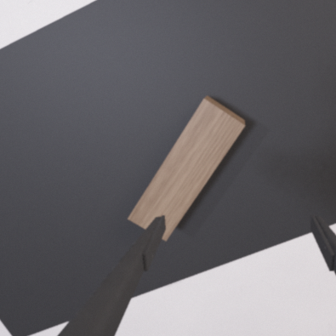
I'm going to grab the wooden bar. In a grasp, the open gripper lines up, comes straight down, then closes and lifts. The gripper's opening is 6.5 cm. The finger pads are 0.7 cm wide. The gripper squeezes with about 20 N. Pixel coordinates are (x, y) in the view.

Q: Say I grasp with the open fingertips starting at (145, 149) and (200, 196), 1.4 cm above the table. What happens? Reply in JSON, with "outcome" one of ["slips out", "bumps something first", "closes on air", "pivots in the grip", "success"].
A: {"outcome": "success"}
